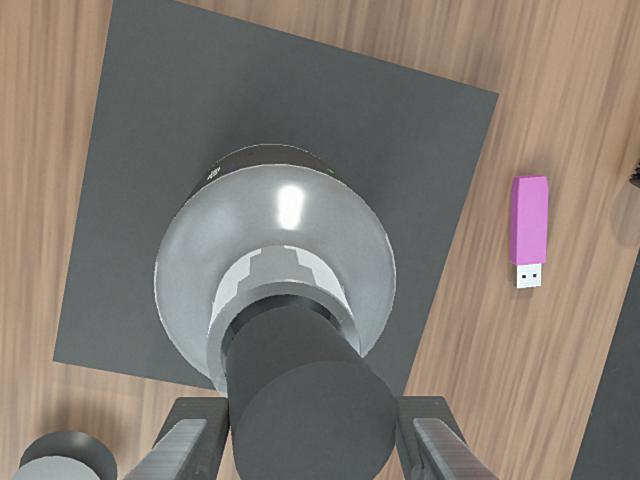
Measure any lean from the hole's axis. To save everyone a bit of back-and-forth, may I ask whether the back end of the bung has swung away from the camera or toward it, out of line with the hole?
Away
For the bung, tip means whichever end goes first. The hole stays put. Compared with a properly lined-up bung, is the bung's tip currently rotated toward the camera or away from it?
The tip is rotated 3° toward the camera.
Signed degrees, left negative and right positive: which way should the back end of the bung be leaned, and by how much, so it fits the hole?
-9°
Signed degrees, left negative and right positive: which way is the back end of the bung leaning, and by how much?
+9°
